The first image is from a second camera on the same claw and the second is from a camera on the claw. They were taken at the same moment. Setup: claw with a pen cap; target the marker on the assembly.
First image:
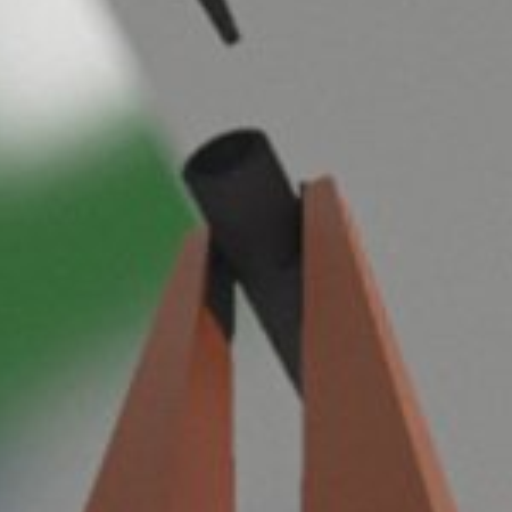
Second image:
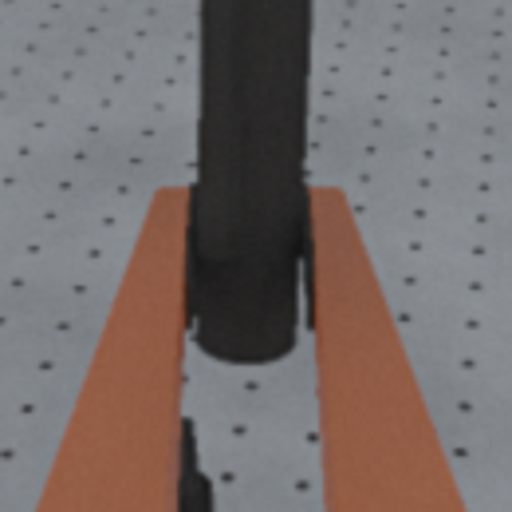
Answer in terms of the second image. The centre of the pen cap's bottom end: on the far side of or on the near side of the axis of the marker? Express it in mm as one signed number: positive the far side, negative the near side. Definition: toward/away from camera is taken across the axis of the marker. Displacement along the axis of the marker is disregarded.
-0.9

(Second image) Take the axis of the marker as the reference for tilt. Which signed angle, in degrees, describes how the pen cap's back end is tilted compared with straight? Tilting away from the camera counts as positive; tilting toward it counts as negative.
+5.9°

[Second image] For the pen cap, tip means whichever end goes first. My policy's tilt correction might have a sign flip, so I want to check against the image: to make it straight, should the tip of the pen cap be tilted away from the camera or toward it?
The tip should be tilted away from the camera.

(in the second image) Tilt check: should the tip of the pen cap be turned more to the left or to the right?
right

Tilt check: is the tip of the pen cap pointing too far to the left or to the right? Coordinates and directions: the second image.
left

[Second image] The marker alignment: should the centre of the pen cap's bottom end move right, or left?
Left

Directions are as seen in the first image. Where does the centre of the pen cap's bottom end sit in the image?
[223, 154]

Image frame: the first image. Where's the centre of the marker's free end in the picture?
[233, 42]

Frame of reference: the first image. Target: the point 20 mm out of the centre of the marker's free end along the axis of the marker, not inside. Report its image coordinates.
[314, 203]

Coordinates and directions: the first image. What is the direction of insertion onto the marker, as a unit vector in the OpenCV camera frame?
[-0.43, -0.81, -0.39]

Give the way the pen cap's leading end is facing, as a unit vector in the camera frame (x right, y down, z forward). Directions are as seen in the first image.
[-0.40, -0.77, -0.49]

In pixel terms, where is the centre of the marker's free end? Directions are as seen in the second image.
[185, 421]

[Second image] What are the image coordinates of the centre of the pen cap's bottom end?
[245, 340]

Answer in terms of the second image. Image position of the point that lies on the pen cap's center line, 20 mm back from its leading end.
[251, 150]

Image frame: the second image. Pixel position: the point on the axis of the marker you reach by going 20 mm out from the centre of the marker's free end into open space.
[180, 254]

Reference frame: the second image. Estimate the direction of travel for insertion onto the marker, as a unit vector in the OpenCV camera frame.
[0.01, 0.85, 0.53]

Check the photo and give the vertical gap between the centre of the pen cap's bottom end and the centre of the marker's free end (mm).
10.4

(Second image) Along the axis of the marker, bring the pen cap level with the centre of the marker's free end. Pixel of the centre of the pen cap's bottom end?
[246, 425]

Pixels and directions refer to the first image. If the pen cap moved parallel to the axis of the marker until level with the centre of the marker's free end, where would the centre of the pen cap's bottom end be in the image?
[178, 68]
